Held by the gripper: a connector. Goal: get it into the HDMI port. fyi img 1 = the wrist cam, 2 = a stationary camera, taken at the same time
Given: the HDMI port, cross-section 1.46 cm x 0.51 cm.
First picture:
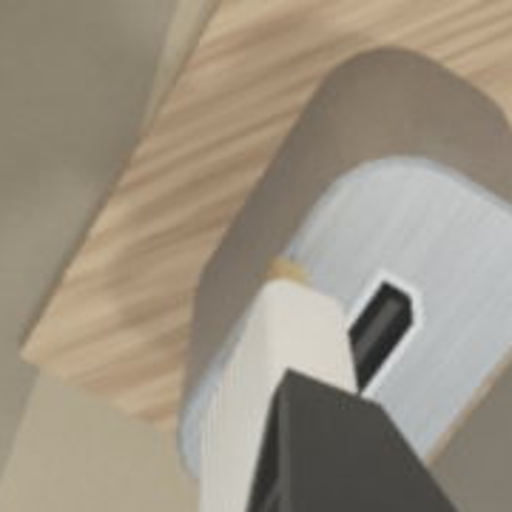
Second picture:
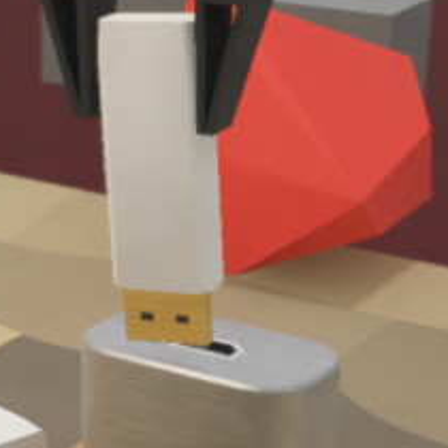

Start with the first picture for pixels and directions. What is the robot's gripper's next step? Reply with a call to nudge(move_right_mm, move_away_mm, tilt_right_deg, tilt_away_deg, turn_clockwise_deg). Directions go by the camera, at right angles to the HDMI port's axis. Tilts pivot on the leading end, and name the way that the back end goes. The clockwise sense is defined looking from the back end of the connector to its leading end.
nudge(9.1, 4.5, -3, 5, 8)
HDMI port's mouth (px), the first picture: (364, 349)
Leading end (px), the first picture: (269, 328)
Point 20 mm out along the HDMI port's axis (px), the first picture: (370, 461)
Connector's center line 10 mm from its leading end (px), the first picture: (271, 374)
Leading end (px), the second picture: (172, 339)
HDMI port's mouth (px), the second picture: (198, 343)
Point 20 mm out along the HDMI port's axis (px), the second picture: (202, 226)
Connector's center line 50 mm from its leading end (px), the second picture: (152, 22)
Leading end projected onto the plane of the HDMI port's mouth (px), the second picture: (171, 363)
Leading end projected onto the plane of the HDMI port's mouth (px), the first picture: (270, 308)
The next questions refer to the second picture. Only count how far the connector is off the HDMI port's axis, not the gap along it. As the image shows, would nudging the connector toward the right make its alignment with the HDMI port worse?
No
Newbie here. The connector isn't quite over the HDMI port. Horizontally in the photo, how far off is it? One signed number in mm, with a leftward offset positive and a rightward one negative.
+4.3 mm
